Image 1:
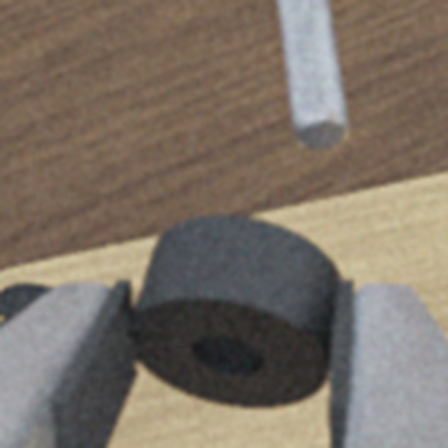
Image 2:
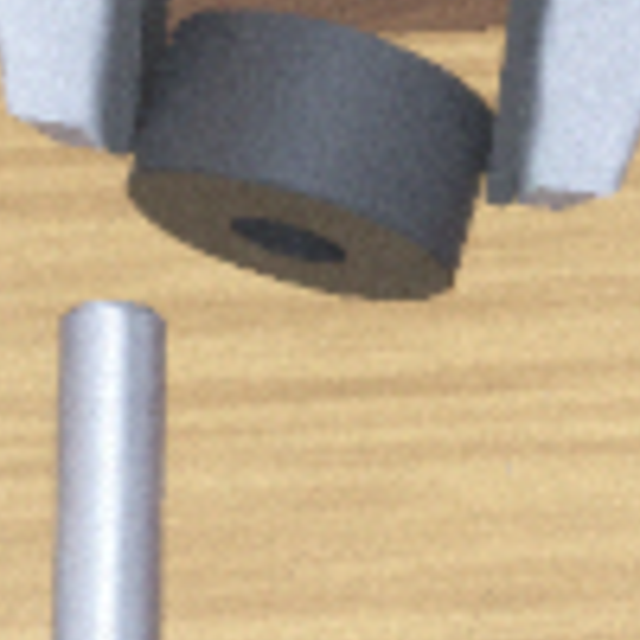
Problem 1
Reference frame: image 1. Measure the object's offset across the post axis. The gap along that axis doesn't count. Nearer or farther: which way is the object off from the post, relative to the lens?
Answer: Farther
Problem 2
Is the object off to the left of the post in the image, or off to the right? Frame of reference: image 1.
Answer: It's off to the left.
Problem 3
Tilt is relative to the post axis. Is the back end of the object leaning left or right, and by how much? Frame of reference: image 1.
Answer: Left, 15°
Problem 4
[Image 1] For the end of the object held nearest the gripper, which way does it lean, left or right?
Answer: left
